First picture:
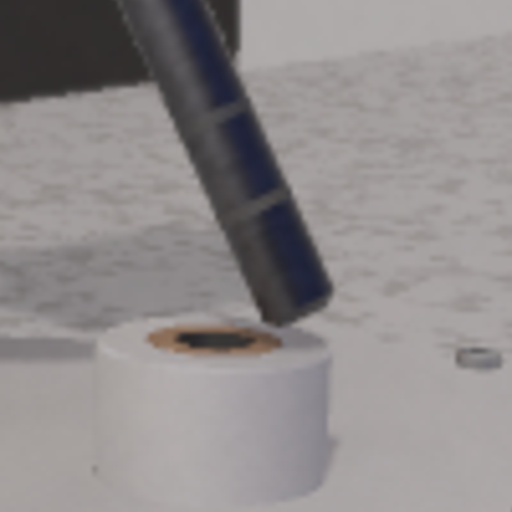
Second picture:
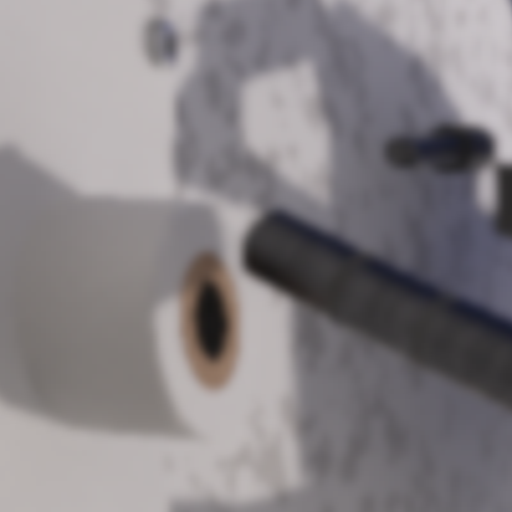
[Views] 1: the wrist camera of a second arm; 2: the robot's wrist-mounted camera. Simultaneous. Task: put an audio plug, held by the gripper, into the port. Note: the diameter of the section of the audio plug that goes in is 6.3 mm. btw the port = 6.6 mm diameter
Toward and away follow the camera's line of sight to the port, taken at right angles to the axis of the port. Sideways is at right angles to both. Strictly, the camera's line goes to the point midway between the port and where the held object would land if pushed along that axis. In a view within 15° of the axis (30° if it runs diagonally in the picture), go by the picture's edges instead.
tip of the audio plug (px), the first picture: (304, 316)
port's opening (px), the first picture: (214, 340)
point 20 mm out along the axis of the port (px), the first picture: (223, 90)
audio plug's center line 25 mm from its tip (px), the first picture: (172, 23)
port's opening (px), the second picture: (211, 321)
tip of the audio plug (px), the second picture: (259, 238)
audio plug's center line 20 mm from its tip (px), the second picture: (478, 349)
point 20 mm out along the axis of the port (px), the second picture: (473, 324)
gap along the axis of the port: 2.8 mm
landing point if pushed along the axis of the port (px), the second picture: (224, 237)
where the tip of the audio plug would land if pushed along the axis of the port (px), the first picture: (302, 351)
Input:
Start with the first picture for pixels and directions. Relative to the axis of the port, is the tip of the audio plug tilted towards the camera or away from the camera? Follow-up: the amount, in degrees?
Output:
towards, 9°
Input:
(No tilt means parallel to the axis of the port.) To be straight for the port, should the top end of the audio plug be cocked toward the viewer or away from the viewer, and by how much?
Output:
Toward the viewer, 9°
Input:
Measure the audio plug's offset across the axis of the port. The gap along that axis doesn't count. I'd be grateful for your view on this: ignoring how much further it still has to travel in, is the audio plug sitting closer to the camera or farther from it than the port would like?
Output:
closer
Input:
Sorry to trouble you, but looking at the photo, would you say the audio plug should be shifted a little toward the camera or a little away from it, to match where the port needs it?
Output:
away
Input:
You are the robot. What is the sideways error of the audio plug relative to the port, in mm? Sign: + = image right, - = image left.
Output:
+7.1 mm
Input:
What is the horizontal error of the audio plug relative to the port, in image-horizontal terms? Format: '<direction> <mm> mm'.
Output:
right 7.1 mm
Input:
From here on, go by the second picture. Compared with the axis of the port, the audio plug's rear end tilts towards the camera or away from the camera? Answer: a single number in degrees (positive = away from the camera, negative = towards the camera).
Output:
-13
